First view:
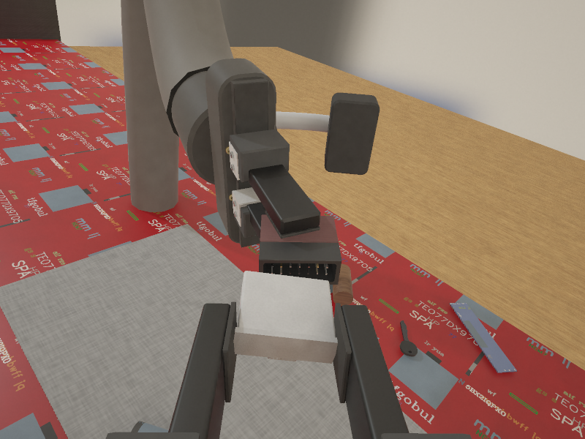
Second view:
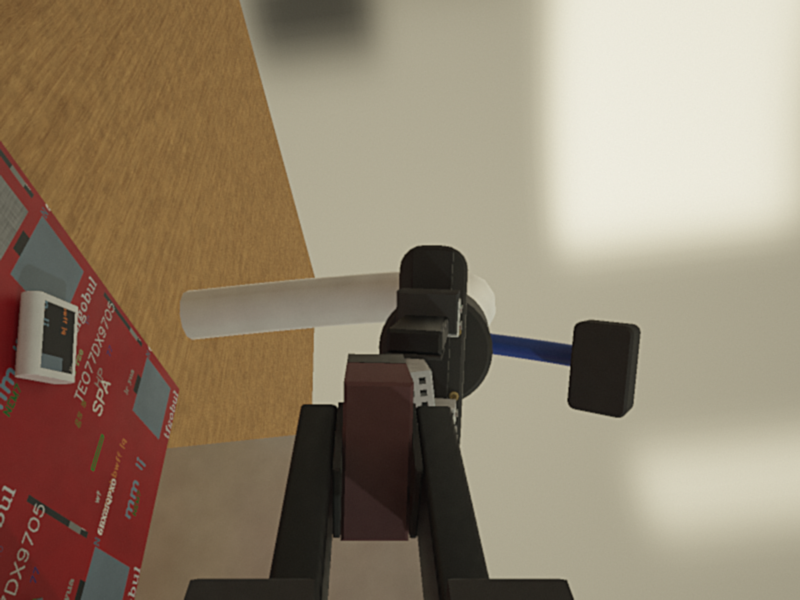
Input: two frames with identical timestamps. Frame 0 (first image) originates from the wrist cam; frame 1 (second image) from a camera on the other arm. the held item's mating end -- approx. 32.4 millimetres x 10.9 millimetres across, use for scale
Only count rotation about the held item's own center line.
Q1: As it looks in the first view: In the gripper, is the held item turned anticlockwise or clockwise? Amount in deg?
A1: clockwise, 8°

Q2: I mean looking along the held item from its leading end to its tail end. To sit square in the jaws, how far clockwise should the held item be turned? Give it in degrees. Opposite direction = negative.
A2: +8

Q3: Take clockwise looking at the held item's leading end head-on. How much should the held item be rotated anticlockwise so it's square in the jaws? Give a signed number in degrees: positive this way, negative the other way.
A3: -8

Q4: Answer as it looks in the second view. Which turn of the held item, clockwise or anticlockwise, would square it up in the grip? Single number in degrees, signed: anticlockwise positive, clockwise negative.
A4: -8
